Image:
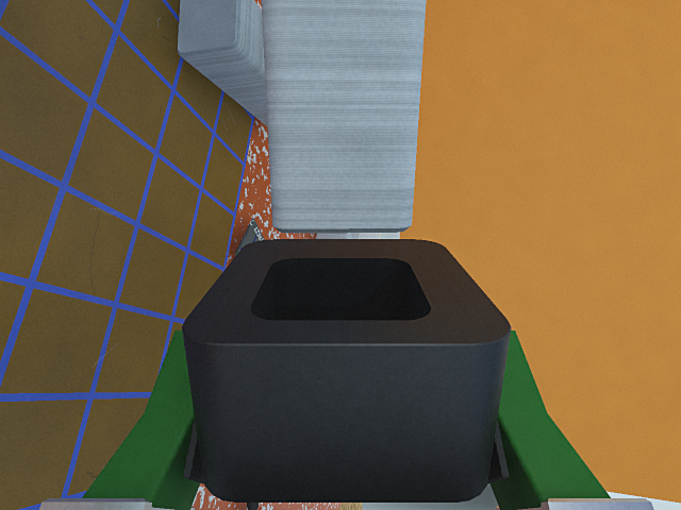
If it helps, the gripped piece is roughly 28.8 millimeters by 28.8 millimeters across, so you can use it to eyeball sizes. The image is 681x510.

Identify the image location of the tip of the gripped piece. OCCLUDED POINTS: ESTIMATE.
[339, 218]

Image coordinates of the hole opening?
[340, 283]

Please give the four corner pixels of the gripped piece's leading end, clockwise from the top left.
[287, 207], [386, 206], [407, 232], [277, 233]

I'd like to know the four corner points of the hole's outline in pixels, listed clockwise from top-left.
[274, 258], [406, 258], [437, 320], [243, 320]

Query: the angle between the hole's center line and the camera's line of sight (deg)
67.6 deg

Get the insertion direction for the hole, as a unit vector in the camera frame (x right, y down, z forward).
[0.00, 0.95, 0.31]

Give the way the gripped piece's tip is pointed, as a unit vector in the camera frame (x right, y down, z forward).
[-0.01, 0.95, 0.32]

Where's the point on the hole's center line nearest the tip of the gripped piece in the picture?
[340, 233]

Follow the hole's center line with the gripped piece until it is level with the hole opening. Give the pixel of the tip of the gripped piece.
[339, 261]

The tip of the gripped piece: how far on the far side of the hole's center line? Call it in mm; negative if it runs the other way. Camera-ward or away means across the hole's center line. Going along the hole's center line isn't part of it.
14.0

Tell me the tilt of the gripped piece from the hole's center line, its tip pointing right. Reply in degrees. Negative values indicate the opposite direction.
-0.3

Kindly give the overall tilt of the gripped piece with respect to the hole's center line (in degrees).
0.3 deg
